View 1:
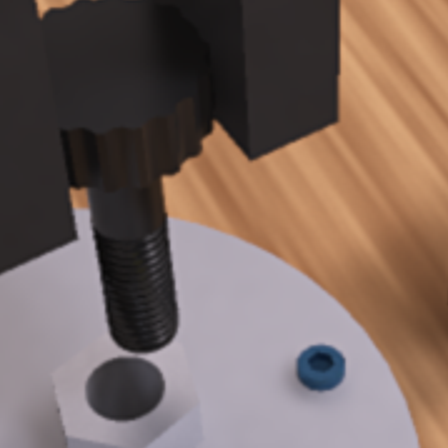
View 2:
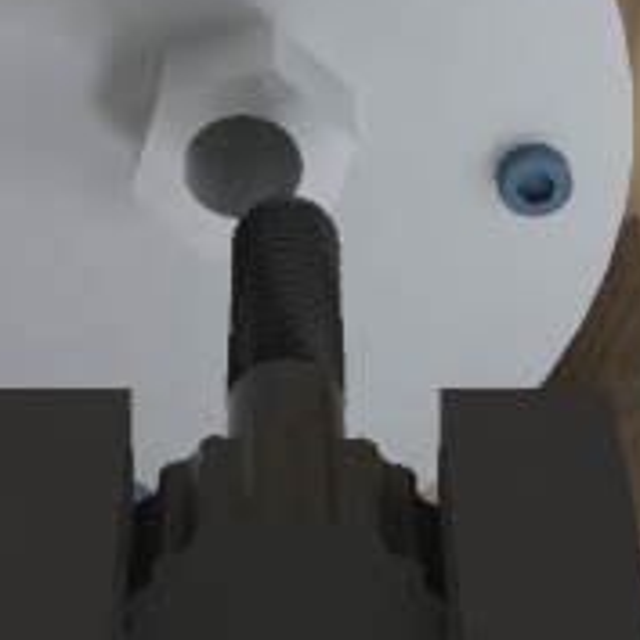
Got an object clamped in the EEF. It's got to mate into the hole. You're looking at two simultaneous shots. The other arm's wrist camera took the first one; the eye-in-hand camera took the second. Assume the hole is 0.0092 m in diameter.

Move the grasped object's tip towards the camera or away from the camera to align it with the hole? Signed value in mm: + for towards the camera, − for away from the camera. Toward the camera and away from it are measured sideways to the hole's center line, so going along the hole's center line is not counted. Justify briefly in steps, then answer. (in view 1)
View 1: tip at (144, 327), hole at (125, 388)
View 2: tip at (286, 238), hole at (242, 167)
Let g be the gap along the axis, d the offset away from view 1's camera, and s the offset to the right in view 1
s ≈ 3.1 mm
In view 1 it looks 6.3 mm out along the axis: 0.59 g + 0.8 d - 0.01 s = 6.3
In view 2 it looks 5.0 mm out along the axis: 0.54 g - 0.79 d + 0.28 s = 5.0
Solving: g = 9.2 mm, d = 1.1 mm
Answer: 1.1
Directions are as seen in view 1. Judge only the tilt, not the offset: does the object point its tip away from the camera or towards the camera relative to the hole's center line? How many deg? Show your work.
Tip at (144, 327)
30 mm back along its center line: (117, 137)
If it were straight, that would be at (117, 137)
The difference has a component of 0.0 px away from the camera
At about 7.23 px/mm, that's 0.0 / 7.23 = 0.0 mm
Its rear end leans asin(0.0 / 30) = 0° that way
Answer: 0°
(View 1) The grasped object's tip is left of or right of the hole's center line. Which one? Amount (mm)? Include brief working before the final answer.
Tip at (144, 327), hole at (125, 388)
Gap along the axis ≈ 9.2 mm
Pushed straight in, it lands at (151, 376)
Its miss has a component of 27.4 px right
Scale that way ≈ 8.75 px/mm
Offset = 27.4 / 8.75 = 3.1 mm
Answer: Right, 3.1 mm
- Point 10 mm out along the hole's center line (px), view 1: (116, 334)
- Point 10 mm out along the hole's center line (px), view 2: (240, 243)
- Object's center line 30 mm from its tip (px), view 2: (286, 525)
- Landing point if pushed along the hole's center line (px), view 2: (286, 169)
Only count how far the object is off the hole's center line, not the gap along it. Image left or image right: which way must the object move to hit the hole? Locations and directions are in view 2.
Image left
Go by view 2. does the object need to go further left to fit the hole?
yes
